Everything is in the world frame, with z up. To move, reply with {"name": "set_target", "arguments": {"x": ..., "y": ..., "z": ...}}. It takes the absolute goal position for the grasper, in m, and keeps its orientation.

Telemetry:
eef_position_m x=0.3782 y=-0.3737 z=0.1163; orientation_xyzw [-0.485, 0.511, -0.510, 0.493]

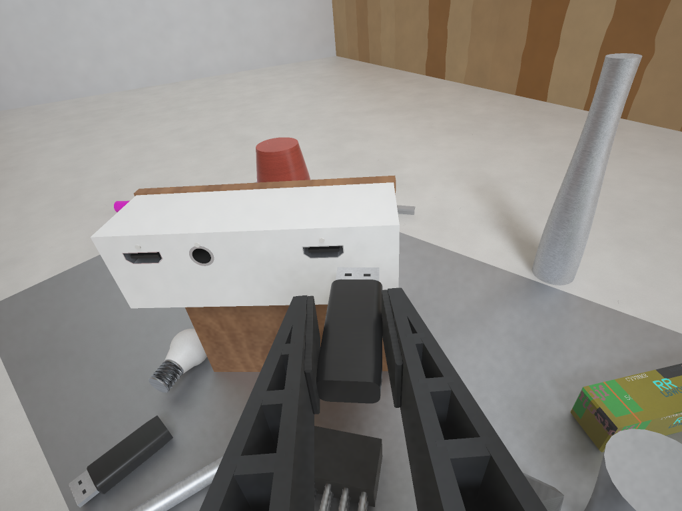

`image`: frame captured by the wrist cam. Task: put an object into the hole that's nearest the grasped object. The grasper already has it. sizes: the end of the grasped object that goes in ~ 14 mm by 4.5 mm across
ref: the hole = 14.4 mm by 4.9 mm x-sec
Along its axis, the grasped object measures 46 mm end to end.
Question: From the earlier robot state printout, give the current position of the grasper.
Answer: x=0.3782 y=-0.3737 z=0.1163
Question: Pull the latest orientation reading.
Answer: [-0.485, 0.511, -0.510, 0.493]
